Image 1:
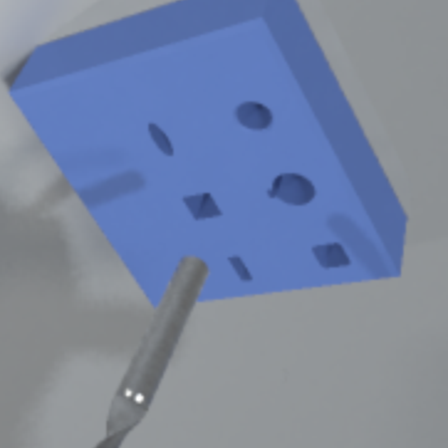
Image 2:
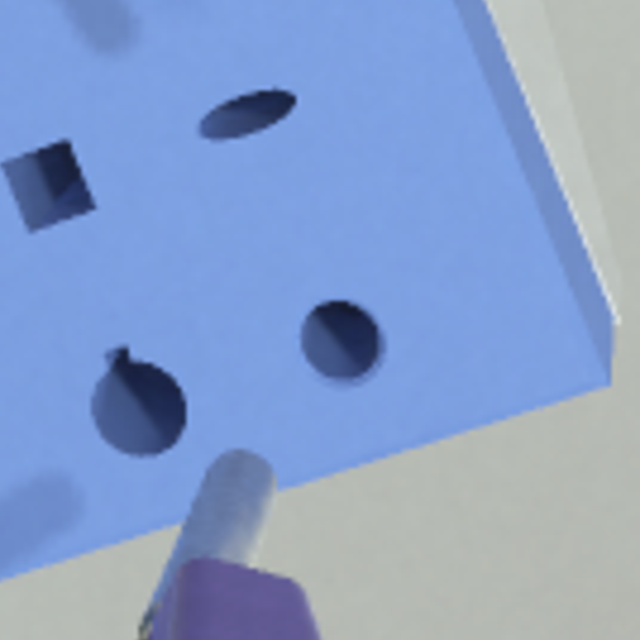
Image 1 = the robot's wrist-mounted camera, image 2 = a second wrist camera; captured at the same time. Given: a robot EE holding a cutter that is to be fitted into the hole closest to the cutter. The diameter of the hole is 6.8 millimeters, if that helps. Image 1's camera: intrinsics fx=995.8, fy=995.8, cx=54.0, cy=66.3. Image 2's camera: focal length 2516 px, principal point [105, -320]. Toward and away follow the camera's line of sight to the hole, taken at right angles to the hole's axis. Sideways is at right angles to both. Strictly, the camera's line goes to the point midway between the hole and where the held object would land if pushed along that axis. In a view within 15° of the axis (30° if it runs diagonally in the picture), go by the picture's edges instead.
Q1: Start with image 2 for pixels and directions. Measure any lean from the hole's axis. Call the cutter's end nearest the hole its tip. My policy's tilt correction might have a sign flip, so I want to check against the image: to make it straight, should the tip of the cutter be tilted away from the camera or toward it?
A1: The tip should be tilted toward the camera.
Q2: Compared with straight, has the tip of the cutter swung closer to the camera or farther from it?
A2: farther
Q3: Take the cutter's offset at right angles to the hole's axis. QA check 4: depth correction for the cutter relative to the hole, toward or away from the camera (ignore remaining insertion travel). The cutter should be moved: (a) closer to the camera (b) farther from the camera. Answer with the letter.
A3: b
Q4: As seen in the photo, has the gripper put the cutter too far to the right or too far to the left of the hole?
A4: It has put it too far to the left.
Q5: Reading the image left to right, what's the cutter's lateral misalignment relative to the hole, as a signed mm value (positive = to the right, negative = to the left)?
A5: -3 mm
